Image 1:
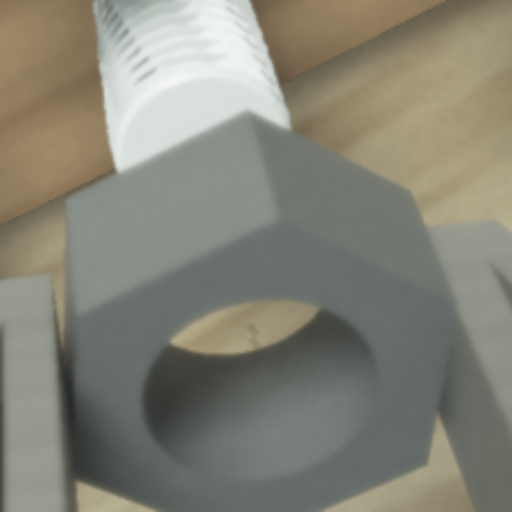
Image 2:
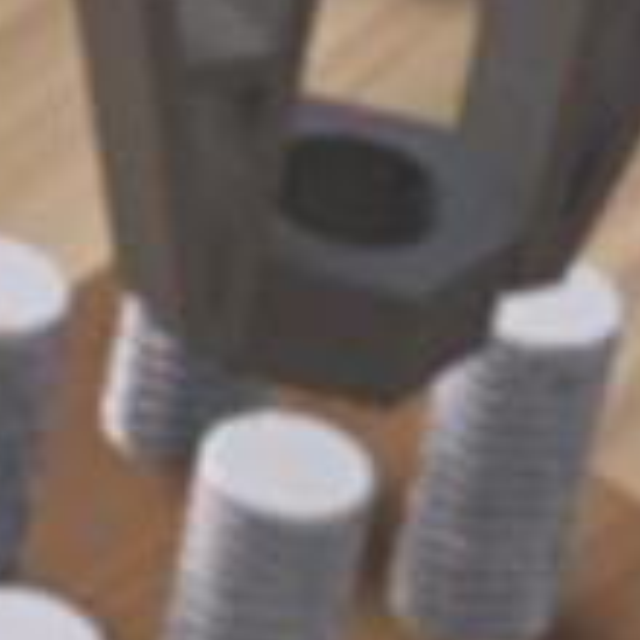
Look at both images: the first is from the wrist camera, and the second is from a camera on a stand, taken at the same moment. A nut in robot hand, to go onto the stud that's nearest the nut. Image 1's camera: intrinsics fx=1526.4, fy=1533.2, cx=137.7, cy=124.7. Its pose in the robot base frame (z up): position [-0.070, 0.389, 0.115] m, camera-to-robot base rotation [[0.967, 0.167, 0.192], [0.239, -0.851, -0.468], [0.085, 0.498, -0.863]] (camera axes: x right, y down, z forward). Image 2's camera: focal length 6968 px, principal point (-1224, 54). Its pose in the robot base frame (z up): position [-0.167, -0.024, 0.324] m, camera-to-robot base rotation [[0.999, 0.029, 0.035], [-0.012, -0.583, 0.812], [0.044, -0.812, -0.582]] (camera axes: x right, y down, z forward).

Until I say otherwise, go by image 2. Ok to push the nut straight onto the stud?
Yes. It's lined up and straight, so guide it straight on.
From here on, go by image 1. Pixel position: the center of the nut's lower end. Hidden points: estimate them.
(232, 271)
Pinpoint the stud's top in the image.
(204, 151)
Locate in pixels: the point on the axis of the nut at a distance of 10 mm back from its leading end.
(260, 391)
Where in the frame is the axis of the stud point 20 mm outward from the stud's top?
(249, 344)
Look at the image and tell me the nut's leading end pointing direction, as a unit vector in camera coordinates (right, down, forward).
[-0.09, -0.54, 0.84]
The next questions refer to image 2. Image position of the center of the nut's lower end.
(322, 309)
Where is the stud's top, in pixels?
(289, 464)
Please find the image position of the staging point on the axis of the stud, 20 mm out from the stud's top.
(340, 229)
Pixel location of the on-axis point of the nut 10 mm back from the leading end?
(352, 193)
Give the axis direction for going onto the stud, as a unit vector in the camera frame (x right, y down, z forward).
[-0.04, 0.81, 0.58]
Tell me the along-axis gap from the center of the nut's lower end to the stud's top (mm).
13.3
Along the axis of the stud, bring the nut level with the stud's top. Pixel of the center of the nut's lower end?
(289, 464)
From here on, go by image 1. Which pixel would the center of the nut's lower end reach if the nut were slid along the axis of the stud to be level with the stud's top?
(203, 151)
